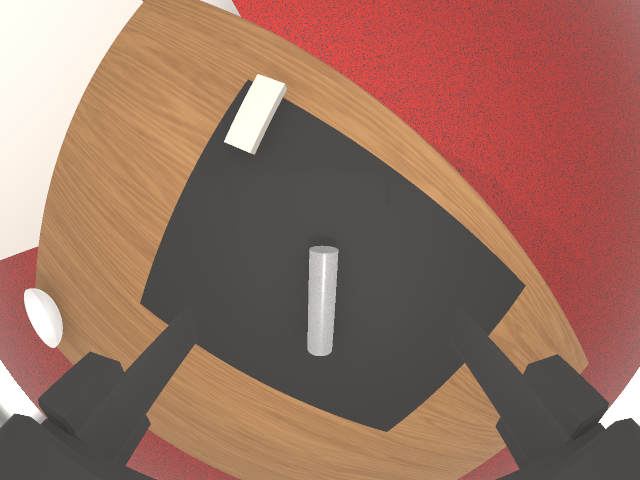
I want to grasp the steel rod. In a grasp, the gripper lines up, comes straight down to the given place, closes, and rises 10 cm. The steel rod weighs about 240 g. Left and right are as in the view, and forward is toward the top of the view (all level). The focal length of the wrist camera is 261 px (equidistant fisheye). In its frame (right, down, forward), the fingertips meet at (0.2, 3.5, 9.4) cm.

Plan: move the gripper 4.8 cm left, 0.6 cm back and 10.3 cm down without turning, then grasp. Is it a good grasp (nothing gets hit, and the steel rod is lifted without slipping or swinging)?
No
